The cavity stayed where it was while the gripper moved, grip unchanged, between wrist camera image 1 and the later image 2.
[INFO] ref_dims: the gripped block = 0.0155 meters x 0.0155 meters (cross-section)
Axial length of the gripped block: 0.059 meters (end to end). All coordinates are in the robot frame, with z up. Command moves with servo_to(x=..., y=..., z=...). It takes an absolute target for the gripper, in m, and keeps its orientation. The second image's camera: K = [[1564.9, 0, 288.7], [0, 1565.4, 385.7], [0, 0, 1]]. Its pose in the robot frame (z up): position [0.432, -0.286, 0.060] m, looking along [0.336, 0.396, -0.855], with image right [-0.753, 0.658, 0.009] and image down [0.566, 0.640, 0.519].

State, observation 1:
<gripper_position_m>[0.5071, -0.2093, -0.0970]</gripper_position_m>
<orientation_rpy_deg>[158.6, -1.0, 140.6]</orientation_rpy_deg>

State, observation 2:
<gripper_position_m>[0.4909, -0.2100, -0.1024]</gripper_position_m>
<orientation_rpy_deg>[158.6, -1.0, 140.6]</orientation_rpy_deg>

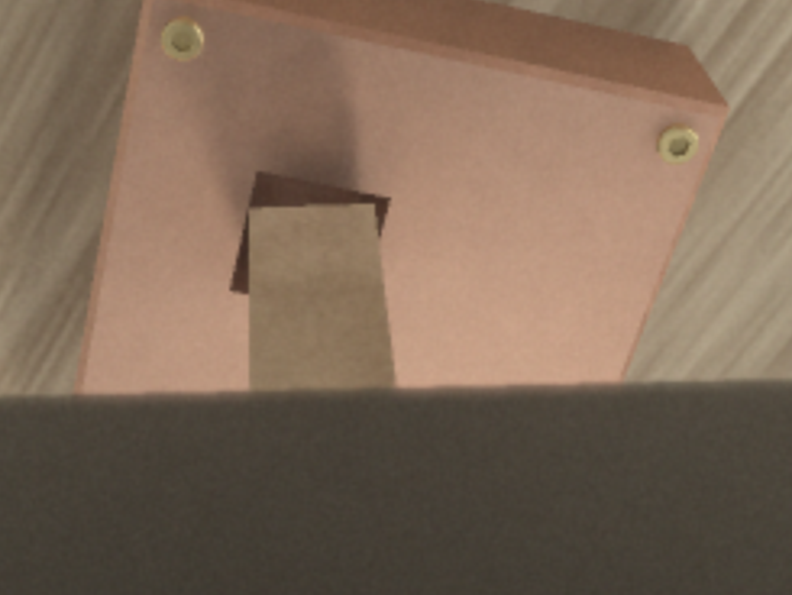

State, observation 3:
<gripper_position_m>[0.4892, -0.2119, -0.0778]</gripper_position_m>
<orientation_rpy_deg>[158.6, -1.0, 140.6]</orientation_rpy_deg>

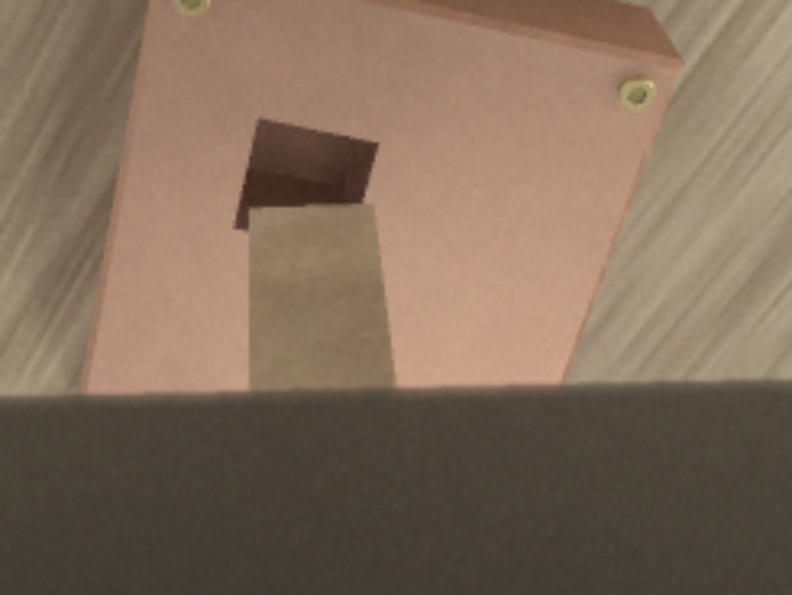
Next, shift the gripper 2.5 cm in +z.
servo_to(x=0.4892, y=-0.2119, z=-0.0528)

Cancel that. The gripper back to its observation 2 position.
servo_to(x=0.4909, y=-0.2100, z=-0.1024)
